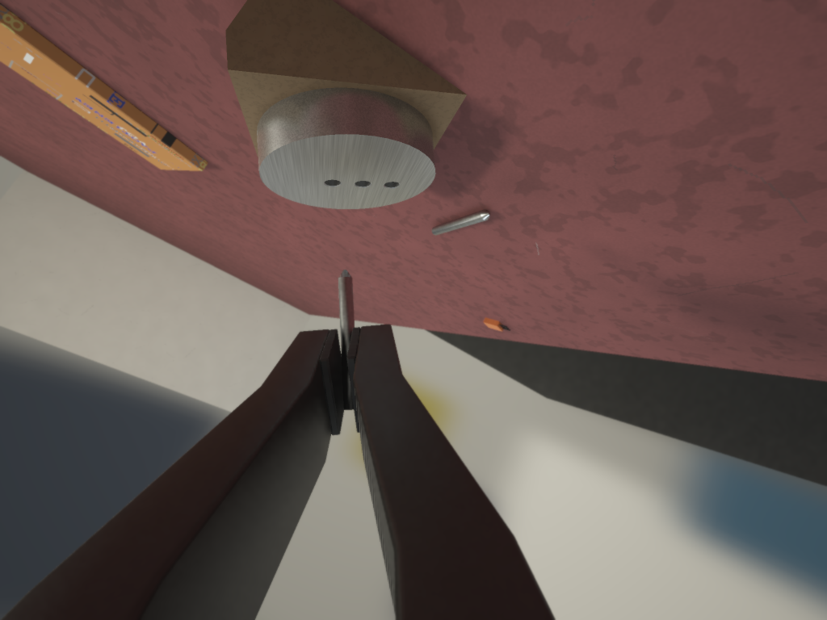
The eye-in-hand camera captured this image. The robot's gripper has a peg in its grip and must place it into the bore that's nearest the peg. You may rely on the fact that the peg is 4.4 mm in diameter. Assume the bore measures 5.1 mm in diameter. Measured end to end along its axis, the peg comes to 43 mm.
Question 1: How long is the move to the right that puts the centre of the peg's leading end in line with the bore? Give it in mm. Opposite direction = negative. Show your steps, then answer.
Leading end at (345, 270), bore at (332, 183)
Gap along the axis ≈ 28.7 mm
Pushed straight in, it lands at (338, 180)
Its miss has a component of 6.3 px to the right
Scale that way ≈ 3.21 px/mm
Offset = 6.3 / 3.21 = 2.0 mm
Final answer: -2.0
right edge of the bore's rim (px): (340, 183)
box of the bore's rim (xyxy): [324, 180, 340, 186]
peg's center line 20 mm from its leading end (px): (347, 334)
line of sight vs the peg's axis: 78°
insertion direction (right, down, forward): [-0.08, -1.00, 0.05]
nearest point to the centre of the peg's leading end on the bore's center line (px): (338, 271)
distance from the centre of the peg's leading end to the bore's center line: 3.2 mm
